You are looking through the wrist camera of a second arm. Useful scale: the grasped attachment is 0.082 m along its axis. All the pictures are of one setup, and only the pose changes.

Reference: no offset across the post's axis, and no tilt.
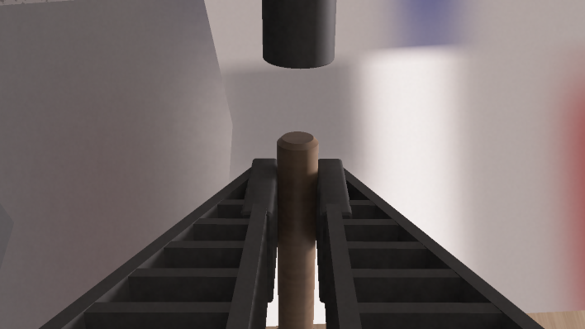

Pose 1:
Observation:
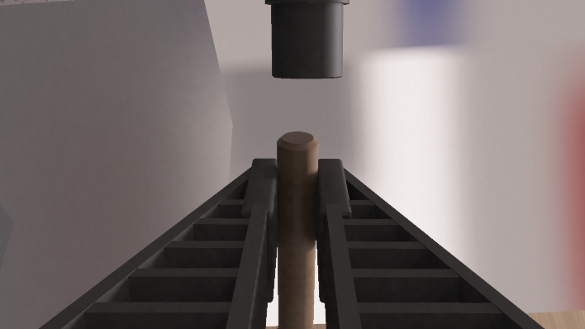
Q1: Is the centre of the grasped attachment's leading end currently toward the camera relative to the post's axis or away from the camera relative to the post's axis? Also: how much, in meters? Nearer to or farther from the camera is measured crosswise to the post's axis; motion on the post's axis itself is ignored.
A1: 0.0001 m away
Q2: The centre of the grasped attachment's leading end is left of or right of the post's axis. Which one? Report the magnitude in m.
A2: 0.0019 m right
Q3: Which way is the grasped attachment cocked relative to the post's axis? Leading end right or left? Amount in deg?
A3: 1.1° right

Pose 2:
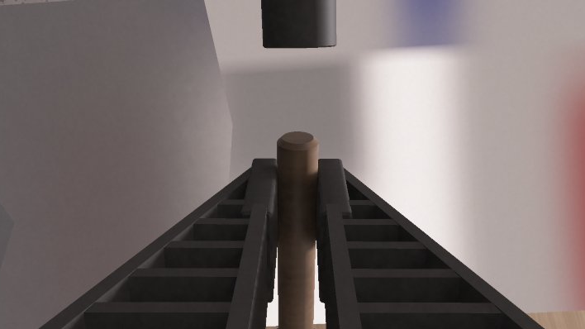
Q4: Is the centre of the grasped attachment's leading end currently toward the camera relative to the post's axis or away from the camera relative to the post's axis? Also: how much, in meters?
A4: 0.0028 m toward
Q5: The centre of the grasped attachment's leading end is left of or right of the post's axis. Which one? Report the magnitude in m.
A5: 0.0002 m right
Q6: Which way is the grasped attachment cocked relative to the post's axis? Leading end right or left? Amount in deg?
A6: 2.2° right

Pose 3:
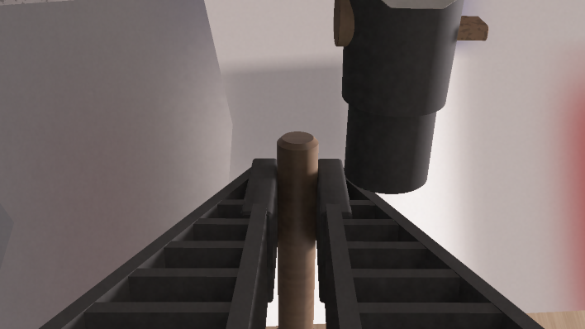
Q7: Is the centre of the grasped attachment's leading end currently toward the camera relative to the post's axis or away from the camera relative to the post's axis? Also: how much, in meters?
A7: 0.0287 m toward
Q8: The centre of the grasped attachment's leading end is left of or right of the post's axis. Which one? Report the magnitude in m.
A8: 0.0175 m right
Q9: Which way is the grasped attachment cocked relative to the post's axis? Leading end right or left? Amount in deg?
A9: 0.9° left

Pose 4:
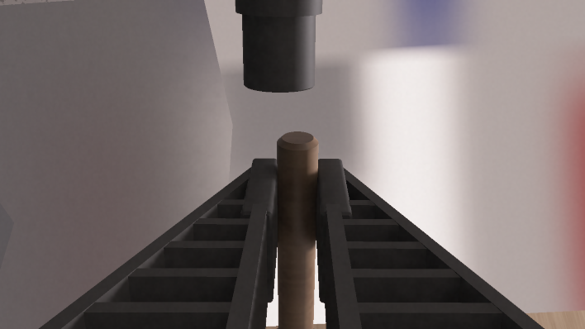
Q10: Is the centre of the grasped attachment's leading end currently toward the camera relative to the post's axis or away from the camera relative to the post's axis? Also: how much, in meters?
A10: 0.0015 m toward
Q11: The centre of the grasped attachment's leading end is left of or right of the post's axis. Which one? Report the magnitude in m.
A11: 0.0040 m left
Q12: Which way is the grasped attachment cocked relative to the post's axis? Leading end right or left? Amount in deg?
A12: 0.1° right

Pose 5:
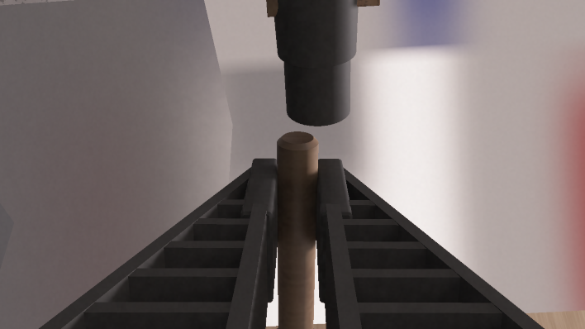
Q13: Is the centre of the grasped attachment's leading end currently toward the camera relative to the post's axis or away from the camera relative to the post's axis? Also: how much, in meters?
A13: 0.0108 m away
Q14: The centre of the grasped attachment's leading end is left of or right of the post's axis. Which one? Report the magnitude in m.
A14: 0.0045 m right
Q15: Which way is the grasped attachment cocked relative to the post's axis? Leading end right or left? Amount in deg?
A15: 2.8° right

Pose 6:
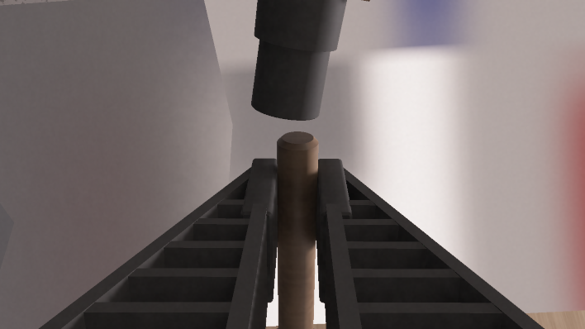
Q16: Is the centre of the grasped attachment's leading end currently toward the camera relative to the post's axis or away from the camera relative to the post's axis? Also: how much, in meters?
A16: 0.0001 m toward
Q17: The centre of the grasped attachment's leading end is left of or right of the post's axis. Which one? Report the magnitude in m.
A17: 0.0028 m left
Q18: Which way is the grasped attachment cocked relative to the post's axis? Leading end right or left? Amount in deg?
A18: 8.5° left

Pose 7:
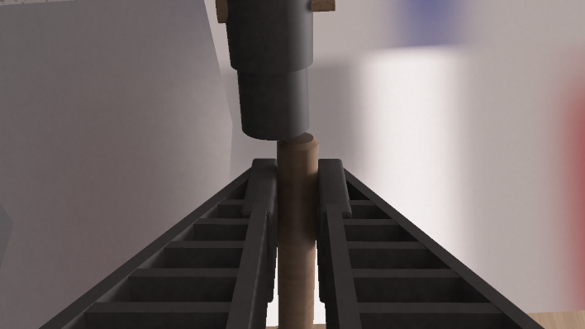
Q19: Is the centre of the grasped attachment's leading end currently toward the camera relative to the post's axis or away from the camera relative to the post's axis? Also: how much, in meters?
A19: 0.0009 m away
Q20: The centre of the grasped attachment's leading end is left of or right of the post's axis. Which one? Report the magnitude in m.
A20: 0.0048 m left
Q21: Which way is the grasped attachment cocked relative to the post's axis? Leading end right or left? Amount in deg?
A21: 2.8° right
